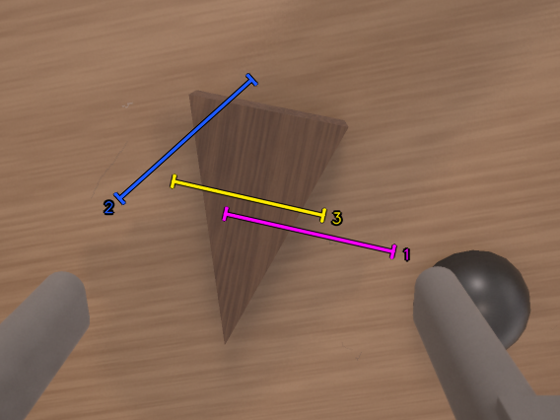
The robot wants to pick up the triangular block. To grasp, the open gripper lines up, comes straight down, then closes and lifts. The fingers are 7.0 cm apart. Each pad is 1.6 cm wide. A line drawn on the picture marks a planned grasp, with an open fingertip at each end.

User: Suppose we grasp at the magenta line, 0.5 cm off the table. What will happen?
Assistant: A finger hits the triangular block on the way in.
